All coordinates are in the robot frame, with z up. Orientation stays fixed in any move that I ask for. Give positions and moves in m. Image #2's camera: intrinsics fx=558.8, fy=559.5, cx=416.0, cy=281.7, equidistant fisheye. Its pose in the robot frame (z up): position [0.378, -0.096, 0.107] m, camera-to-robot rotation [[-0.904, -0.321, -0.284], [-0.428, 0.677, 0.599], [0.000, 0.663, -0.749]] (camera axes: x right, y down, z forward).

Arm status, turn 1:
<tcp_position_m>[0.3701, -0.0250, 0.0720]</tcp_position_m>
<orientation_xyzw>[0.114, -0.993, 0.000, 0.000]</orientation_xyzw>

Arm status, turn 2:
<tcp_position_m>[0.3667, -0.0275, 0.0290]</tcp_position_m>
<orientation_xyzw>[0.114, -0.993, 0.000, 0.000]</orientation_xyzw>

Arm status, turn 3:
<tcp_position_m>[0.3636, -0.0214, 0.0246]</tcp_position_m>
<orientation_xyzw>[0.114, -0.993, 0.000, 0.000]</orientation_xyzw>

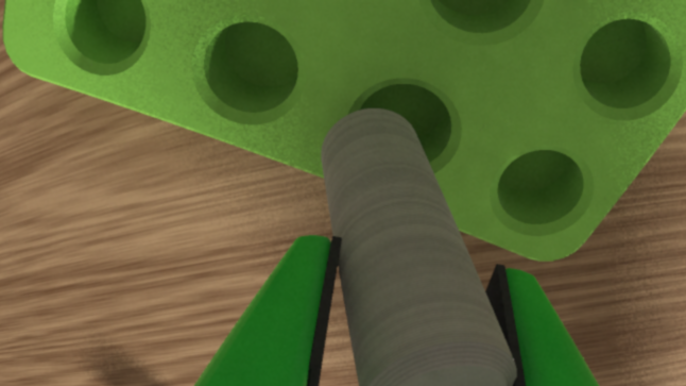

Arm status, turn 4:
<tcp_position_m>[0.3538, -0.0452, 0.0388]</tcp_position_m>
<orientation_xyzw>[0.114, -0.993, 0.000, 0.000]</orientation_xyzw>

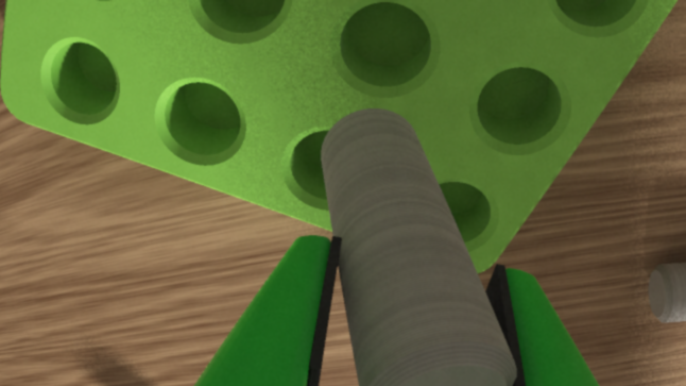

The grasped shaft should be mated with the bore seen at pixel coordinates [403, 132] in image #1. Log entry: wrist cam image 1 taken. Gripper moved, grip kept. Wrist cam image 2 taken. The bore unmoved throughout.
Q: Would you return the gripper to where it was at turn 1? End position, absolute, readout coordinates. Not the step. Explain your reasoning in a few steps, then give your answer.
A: Now at [0.3538, -0.0452, 0.0388]
Move by [0.0163, 0.0202, 0.0332]
x: 0.3538 + 0.0163 = 0.3701
y: -0.0452 + 0.0202 = -0.0250
z: 0.0388 + 0.0332 = 0.0720
=> [0.3701, -0.0250, 0.0720]
